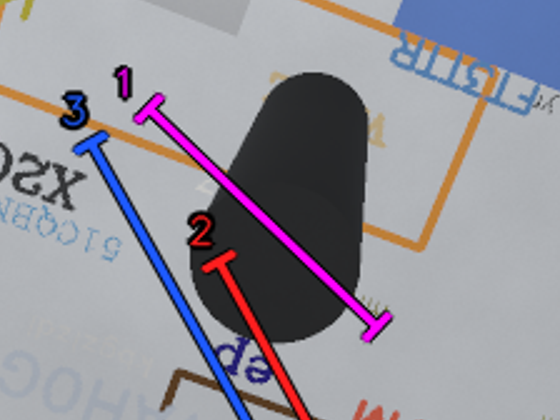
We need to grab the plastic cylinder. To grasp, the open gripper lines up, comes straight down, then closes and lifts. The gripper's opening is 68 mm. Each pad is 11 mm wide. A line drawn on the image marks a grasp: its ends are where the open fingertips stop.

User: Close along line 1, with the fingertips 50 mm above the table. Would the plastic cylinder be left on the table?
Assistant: No.
